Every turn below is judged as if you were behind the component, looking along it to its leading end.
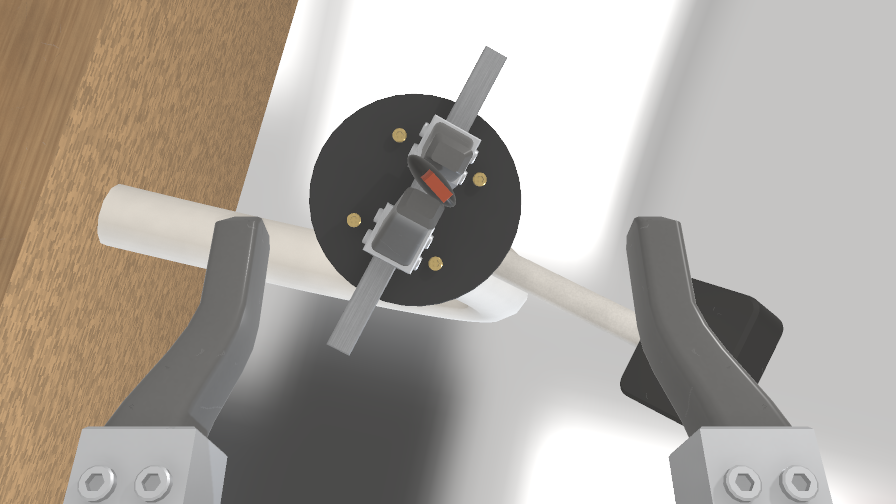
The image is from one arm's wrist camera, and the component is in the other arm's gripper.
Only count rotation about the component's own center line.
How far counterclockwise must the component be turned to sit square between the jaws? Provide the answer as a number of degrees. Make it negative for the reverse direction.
-18.8
